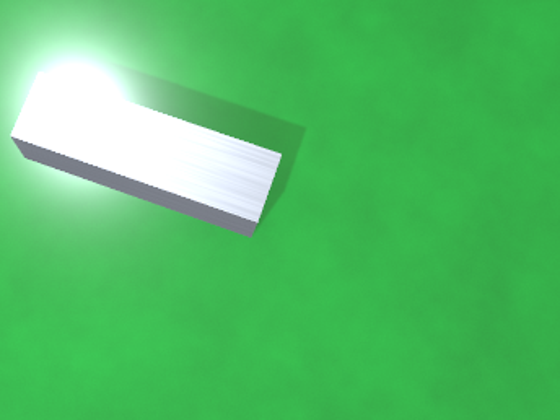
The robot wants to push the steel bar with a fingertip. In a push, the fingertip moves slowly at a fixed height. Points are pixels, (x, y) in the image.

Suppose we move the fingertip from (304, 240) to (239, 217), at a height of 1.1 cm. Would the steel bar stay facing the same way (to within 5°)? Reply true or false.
true
